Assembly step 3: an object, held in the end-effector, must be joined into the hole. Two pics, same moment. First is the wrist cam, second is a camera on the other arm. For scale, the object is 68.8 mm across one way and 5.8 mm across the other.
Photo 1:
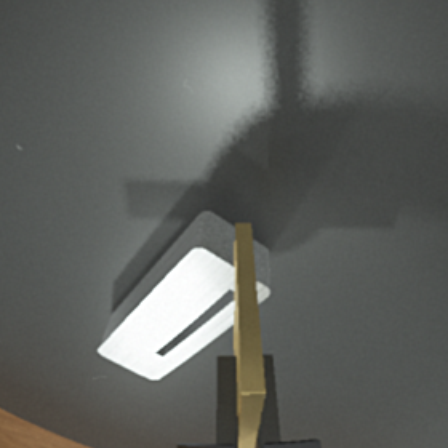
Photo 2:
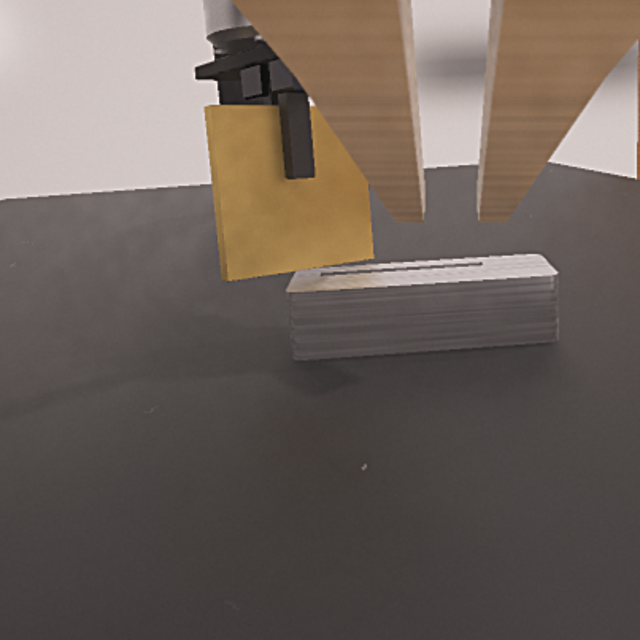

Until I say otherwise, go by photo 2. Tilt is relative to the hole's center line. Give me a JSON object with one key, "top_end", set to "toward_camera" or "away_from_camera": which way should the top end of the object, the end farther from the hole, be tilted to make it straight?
{"top_end": "toward_camera"}
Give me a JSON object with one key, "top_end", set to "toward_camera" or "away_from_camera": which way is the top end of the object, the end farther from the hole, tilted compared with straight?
{"top_end": "away_from_camera"}
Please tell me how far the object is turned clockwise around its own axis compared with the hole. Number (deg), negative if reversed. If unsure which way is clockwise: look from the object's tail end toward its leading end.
-37
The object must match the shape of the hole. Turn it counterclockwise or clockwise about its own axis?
clockwise
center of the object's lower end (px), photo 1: [241, 286]
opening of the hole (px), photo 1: [192, 328]
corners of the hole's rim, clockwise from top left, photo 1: [153, 353], [229, 288], [240, 295], [163, 357]
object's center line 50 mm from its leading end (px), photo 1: [245, 393]
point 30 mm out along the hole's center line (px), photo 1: [183, 378]
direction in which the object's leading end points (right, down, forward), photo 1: [0.00, -0.54, 0.84]
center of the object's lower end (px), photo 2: [302, 269]
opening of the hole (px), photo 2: [402, 269]
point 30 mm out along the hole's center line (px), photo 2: [397, 198]
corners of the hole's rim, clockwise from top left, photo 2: [320, 272], [482, 262], [483, 265], [319, 276]
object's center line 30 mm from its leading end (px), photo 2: [296, 197]
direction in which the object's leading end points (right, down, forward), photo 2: [0.06, 0.99, 0.14]
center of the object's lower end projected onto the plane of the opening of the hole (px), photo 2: [303, 276]
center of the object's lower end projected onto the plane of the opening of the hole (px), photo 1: [241, 281]
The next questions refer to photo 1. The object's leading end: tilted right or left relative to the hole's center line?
left
